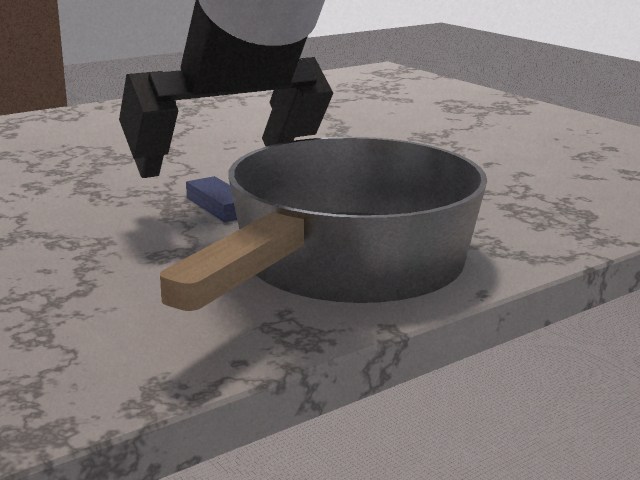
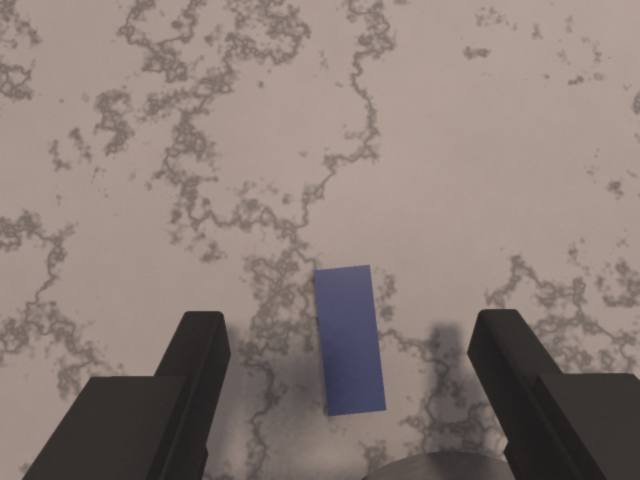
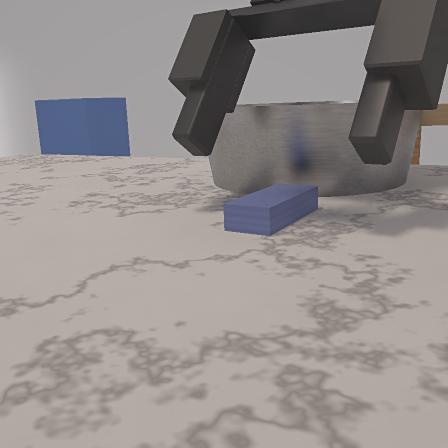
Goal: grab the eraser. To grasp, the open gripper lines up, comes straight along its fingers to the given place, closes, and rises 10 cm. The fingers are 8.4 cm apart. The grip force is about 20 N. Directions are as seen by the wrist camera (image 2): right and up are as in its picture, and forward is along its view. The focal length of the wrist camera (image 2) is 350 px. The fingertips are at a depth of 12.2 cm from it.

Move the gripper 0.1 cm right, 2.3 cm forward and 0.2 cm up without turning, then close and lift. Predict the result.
It's held firmly, and lifts cleanly.

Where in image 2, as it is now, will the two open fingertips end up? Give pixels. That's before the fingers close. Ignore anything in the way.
(245, 312) and (449, 311)

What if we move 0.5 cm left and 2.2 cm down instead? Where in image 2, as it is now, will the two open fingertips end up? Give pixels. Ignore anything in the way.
(213, 393) and (455, 392)

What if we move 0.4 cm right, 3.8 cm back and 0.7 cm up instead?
(204, 344) and (555, 342)
